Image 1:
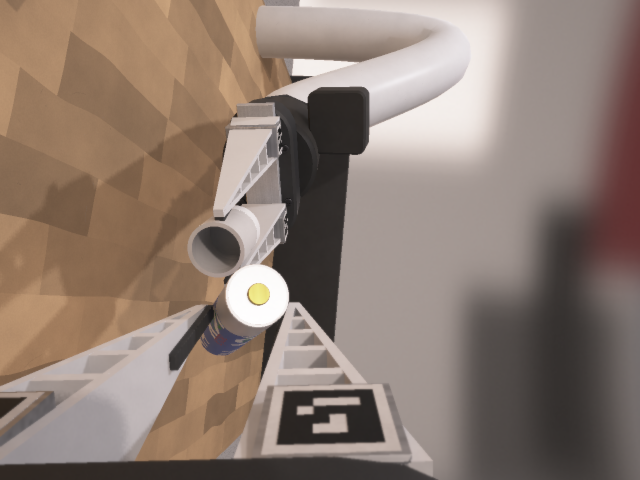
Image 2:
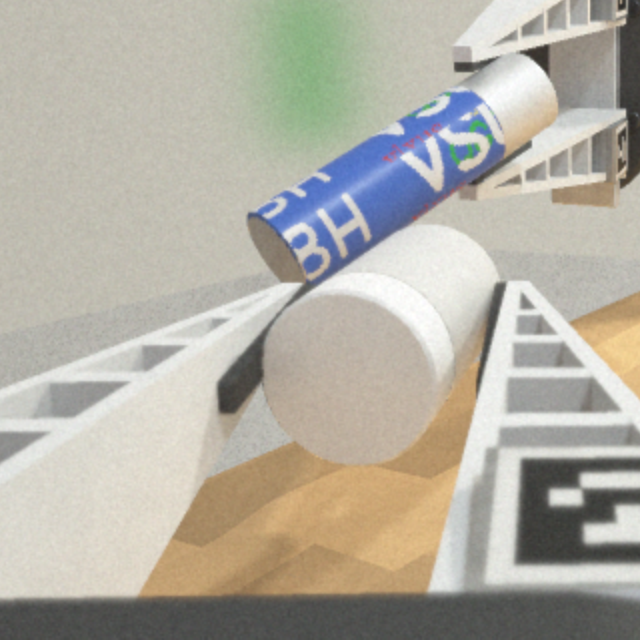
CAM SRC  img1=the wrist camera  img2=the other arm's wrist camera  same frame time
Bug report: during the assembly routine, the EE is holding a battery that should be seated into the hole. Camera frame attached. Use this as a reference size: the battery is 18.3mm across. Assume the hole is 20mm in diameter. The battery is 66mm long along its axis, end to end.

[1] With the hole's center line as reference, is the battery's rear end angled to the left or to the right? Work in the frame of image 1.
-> right
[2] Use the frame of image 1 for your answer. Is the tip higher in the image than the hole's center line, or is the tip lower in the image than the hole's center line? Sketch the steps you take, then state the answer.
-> Tip at [221, 332], hole at [215, 250]
Gap along the axis ≈ 9.6 mm
Pushed straight in, it lands at [227, 322]
Its miss has a component of 71.9 px toward the bottom of the picture
Scale that way ≈ 2.26 px/mm
Offset = 71.9 / 2.26 = 31.8 mm
Answer: lower
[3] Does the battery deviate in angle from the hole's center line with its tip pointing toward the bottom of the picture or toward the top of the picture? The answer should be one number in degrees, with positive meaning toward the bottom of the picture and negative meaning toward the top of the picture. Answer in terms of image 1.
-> 34
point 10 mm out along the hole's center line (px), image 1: [208, 257]
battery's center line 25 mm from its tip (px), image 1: [232, 321]
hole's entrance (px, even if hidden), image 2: [432, 294]
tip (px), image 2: [276, 256]
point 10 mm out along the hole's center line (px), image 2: [450, 277]
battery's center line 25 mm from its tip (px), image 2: [385, 184]
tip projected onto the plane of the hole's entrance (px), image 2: [249, 271]
